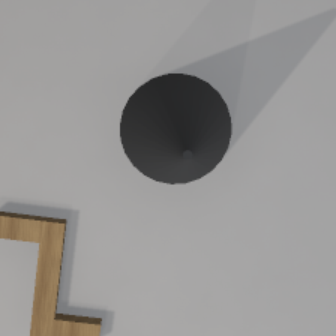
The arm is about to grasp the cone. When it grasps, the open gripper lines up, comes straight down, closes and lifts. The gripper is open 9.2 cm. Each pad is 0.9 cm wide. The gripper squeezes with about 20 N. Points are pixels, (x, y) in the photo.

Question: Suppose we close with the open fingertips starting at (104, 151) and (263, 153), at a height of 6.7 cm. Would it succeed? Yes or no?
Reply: Yes
